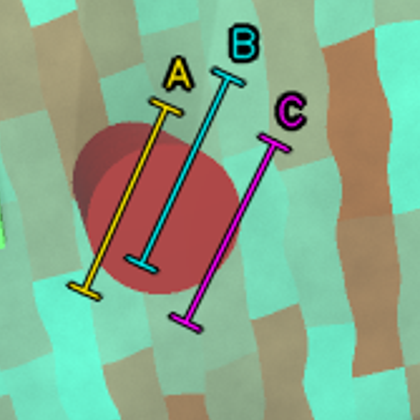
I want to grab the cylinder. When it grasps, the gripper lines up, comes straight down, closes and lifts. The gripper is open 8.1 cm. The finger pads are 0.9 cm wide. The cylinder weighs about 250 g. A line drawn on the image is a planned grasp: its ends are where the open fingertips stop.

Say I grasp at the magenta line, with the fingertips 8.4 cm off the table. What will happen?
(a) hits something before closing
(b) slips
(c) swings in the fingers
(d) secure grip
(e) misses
b
